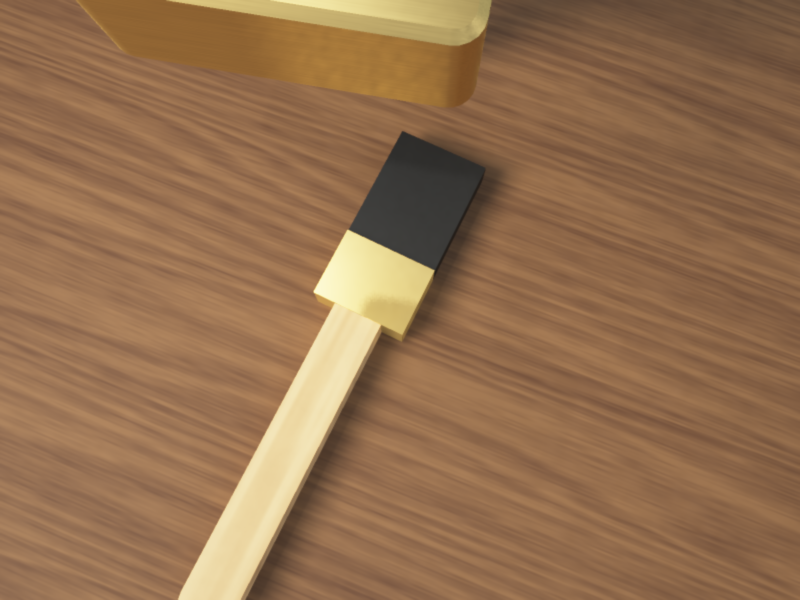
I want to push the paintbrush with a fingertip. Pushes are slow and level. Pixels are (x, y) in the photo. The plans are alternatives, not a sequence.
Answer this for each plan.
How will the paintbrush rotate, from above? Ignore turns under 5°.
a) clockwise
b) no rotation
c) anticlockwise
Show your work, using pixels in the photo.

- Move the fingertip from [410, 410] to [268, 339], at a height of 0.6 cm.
Center of mass: [350, 333]
Looking along the push, its line passes 1.5 cm left of the center of mass.
Pushing on the left turns it clockwise.
Answer: a

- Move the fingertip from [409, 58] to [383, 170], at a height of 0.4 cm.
Center of mass: [350, 333]
Looking along the push, its line passes 0.2 cm right of the center of mass.
That leaves almost no lever to turn it.
Answer: b
